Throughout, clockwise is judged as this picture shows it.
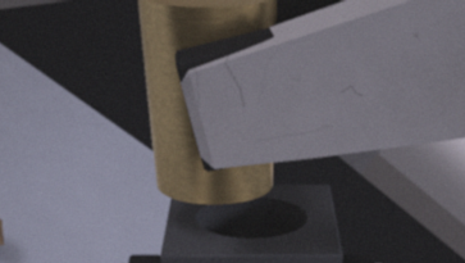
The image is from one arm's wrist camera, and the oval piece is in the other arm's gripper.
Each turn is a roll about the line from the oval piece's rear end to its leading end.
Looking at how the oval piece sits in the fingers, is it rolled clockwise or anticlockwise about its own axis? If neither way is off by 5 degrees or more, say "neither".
Clockwise
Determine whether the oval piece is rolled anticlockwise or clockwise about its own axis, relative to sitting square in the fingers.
Clockwise
